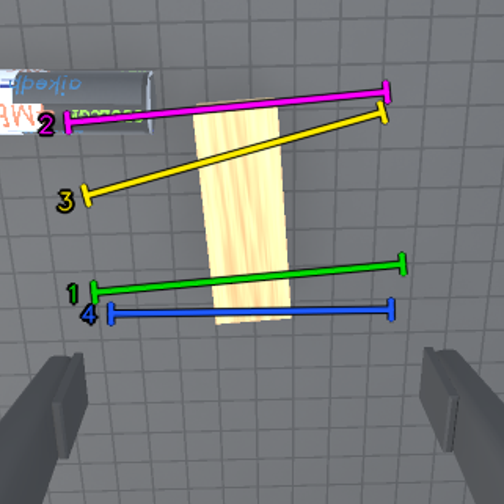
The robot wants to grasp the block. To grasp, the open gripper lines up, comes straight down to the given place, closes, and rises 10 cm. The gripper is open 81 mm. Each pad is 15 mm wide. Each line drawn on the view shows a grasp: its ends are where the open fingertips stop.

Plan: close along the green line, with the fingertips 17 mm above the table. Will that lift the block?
No
